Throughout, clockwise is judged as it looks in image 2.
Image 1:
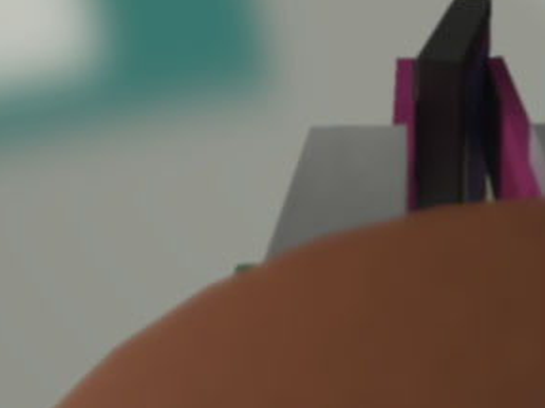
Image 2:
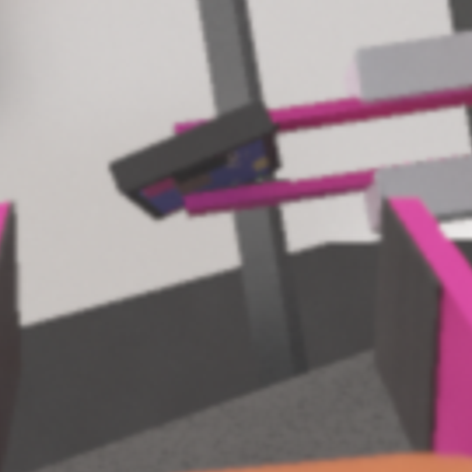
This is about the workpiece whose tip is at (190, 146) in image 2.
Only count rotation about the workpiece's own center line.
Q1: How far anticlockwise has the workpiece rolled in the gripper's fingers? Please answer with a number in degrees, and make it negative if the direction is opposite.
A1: 14

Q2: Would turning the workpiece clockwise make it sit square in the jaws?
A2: Yes
